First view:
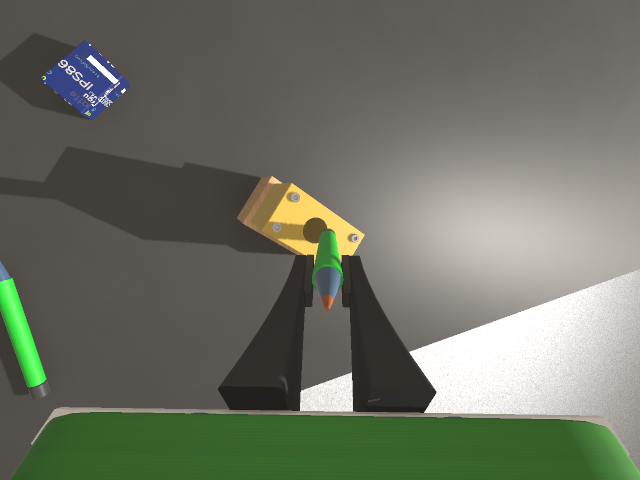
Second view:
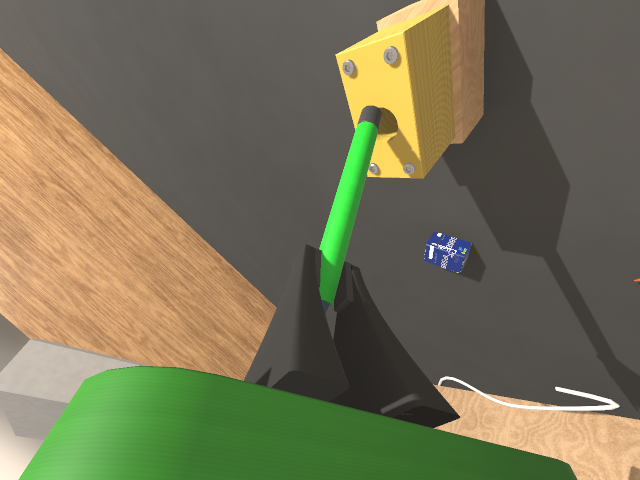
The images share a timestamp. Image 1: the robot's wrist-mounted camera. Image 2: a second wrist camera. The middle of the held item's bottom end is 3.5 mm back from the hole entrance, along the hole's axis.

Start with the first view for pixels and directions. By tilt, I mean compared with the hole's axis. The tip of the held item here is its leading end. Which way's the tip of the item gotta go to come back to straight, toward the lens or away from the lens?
Toward
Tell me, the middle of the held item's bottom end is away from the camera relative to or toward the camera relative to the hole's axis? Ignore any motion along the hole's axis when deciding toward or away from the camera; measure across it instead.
away
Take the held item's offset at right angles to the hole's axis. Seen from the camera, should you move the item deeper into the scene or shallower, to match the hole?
Shallower
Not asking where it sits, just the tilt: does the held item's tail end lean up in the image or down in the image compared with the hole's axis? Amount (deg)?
down, 8.1°
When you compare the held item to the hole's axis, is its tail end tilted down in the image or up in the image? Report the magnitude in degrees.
down, 8.1°
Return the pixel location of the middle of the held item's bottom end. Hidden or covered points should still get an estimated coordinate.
(327, 235)
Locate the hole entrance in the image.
(315, 230)
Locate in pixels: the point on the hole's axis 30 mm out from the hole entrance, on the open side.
(338, 239)
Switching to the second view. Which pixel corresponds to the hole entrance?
(381, 125)
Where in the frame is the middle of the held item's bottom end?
(372, 112)
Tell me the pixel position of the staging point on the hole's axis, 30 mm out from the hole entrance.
(343, 159)
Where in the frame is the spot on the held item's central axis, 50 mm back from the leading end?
(343, 214)
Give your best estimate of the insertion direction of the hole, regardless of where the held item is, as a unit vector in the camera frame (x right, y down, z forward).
[0.58, -0.65, 0.49]
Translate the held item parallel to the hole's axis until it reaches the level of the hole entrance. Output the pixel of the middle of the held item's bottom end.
(376, 109)
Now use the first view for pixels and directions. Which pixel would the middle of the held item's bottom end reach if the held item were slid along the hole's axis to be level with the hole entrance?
(325, 234)
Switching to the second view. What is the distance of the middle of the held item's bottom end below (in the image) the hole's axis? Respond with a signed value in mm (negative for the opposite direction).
-6.5
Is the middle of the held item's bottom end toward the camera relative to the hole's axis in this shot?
yes
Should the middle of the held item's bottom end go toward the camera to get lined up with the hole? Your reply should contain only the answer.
no
